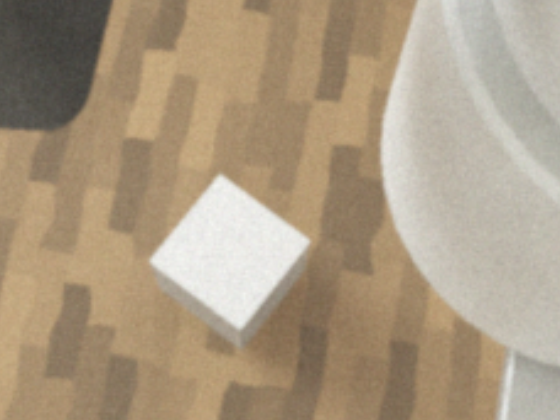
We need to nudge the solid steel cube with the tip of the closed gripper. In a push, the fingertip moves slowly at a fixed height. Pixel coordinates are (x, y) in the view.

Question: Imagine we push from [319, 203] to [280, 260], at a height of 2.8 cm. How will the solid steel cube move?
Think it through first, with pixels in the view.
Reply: In the view, it goes mostly down.
The center of mass is at [231, 265]. Projected to the push's height, it's at [230, 260].
The push's line passes right of the center of mass.
Pushing down, right of the center of mass, turns it clockwise.
Answer: It slides, and turns clockwise by about 30° (seen from above).
